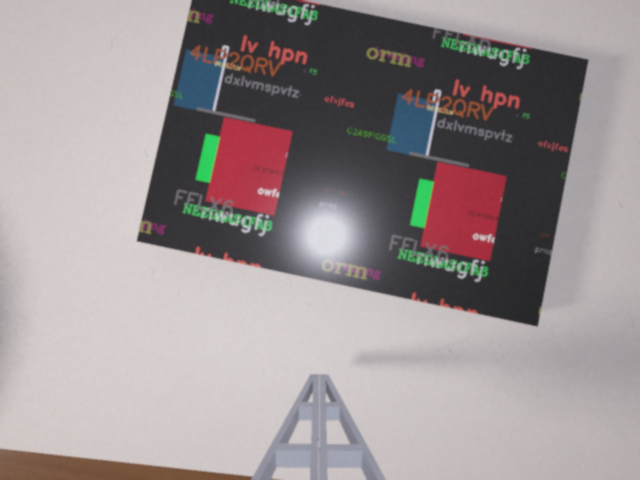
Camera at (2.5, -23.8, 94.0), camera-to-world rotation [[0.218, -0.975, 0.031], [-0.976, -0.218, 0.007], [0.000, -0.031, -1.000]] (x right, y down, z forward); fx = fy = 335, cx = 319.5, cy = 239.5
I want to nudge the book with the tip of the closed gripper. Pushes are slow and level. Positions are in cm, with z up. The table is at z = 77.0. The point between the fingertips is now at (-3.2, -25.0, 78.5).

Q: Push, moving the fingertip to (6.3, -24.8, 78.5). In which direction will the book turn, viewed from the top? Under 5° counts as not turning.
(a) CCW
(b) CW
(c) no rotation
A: c

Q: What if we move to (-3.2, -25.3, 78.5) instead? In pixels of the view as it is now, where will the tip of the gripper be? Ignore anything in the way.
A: (324, 380)

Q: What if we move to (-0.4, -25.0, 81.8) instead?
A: (336, 339)
